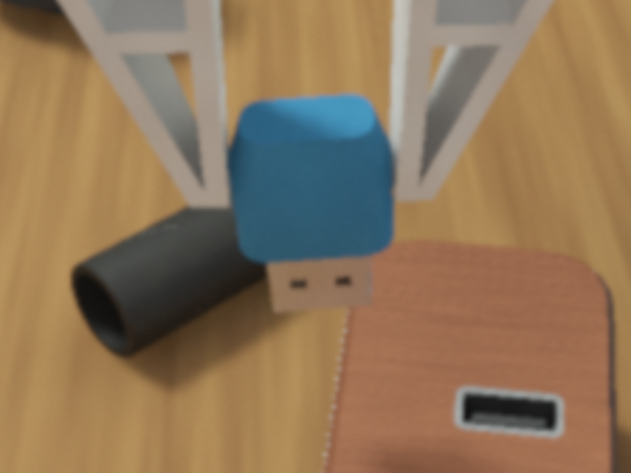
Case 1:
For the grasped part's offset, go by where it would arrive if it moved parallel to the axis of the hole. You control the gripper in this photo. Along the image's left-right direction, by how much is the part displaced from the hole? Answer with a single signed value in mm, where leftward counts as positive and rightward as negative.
+25 mm
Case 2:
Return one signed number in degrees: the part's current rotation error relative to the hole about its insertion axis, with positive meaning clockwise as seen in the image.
-10
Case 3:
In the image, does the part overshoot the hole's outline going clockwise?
No.
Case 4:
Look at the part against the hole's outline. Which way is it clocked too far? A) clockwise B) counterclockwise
B
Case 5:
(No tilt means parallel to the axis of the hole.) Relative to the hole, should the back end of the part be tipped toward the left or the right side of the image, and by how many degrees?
Toward the right side, 2 degrees
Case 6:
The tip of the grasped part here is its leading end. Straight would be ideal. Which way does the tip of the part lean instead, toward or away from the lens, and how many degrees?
Away from the lens, 5°
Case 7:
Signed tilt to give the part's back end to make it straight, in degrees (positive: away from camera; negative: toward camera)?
+5°
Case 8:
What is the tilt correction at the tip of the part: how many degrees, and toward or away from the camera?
5° toward the camera
